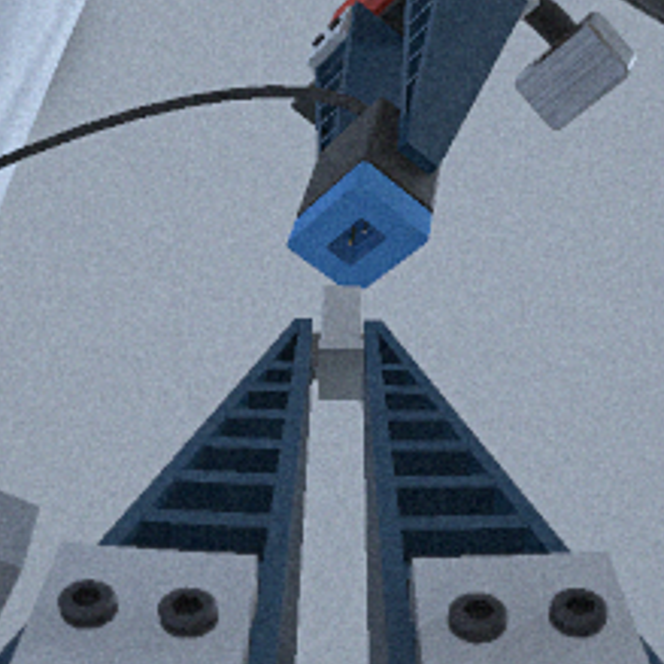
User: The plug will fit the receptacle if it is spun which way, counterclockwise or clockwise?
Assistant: clockwise
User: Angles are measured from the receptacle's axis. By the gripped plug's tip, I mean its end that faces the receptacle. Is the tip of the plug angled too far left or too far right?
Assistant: Too far left
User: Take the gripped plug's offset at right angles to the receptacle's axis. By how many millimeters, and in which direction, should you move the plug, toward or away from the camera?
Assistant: 3.7 mm away from the camera
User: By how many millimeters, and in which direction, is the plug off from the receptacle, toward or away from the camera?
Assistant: 3.7 mm toward the camera
